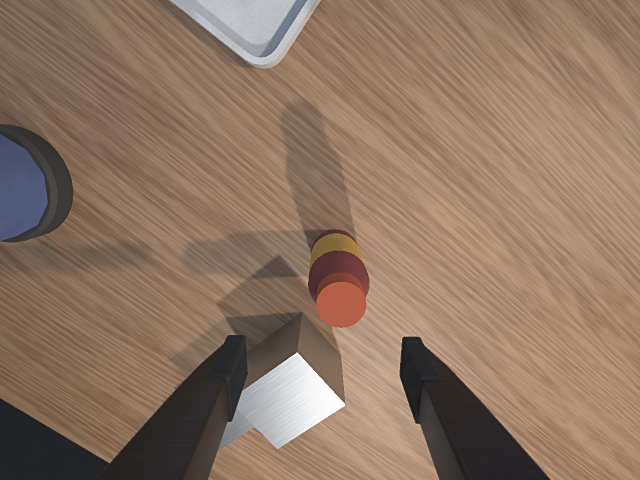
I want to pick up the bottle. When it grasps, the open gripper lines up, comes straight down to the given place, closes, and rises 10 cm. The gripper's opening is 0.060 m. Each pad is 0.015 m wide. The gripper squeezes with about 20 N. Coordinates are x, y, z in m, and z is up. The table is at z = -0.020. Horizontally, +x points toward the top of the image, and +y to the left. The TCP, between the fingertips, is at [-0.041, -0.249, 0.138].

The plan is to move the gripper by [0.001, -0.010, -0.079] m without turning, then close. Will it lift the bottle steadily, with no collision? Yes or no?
Yes

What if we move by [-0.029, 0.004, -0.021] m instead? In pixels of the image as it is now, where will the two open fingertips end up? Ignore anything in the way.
[252, 382] and [379, 384]

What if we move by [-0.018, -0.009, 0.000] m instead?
[271, 393] and [419, 395]

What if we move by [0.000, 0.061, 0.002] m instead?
[88, 356] and [242, 358]

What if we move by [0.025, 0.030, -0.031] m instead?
[194, 268] and [324, 270]

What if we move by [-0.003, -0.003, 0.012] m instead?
[249, 382] and [415, 384]

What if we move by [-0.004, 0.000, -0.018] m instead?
[256, 338] and [390, 339]

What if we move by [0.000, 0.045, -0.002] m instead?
[134, 351] and [284, 352]

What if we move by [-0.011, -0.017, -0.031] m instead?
[296, 337] and [419, 338]
